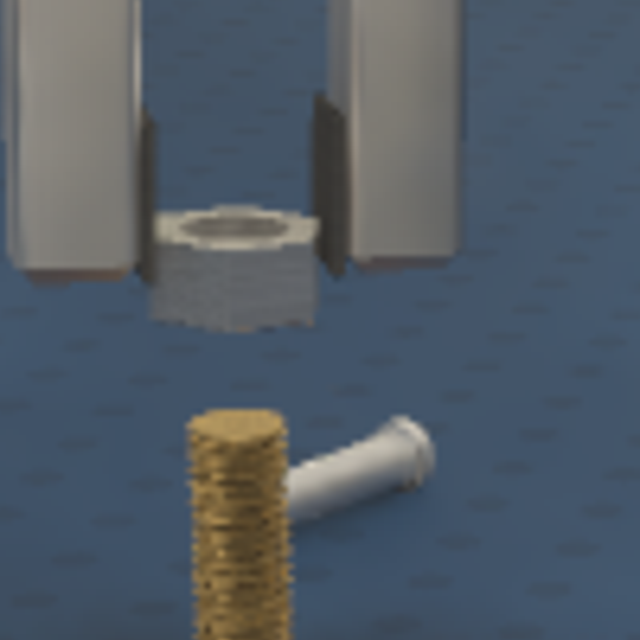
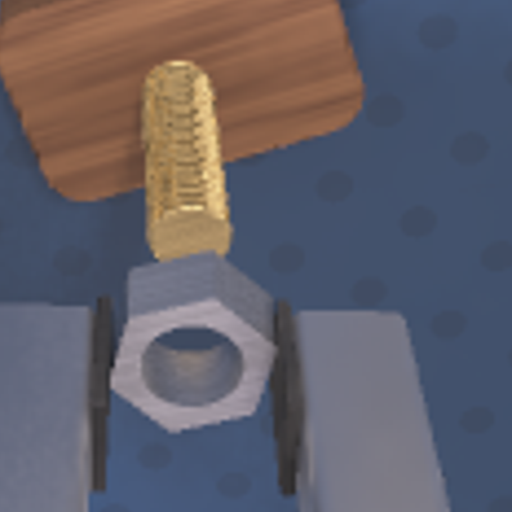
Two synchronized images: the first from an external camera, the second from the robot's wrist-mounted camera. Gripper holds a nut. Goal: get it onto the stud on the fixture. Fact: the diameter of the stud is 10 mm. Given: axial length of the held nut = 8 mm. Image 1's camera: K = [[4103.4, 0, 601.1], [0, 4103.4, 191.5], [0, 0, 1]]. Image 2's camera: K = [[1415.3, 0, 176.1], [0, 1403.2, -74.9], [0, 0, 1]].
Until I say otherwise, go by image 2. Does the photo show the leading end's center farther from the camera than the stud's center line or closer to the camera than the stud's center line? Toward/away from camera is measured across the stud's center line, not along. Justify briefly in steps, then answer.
Image 2: leading end at (191, 314), stud at (190, 240)
Image 1: leading end at (235, 310), stud at (237, 422)
Let g be the gap along the axis, d the offset away from image 2's camera, and s the offset to the right in image 2
s ≈ -0.6 mm
In image 2 it looks 7.9 mm out along the axis: 0.59 g + 0.8 d = 7.9
In image 1 it looks 11.1 mm out along the axis: 0.96 g + 0.29 d - 0.07 s = 11.1
Solving: g = 11.0 mm, d = 1.8 mm
So: farther
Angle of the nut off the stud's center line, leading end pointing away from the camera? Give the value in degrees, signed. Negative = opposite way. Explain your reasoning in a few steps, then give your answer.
If it were straight, the nut would be seen about 39° from end-on
It's seen about 39° from end-on
Its back end leans 39 - 39 = 0°
So: 0
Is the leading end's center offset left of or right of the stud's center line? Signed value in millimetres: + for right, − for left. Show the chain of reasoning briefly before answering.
Leading end at (191, 314), stud at (190, 240)
Gap along the axis ≈ 11.1 mm
Pushed straight on, it lands at (186, 252)
Its miss has a component of 5.0 px left
Scale that way ≈ 8.52 px/mm
Offset = 5.0 / 8.52 = 0.6 mm
So: -0.6
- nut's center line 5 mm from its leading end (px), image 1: (235, 262)
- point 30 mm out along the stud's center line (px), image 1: (227, 131)
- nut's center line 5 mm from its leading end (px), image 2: (191, 344)
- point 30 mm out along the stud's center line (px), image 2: (205, 425)
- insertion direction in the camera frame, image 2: [-0.04, -0.40, 0.92]
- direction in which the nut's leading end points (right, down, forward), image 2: [-0.01, -0.41, 0.91]
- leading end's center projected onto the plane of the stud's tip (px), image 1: (238, 416)
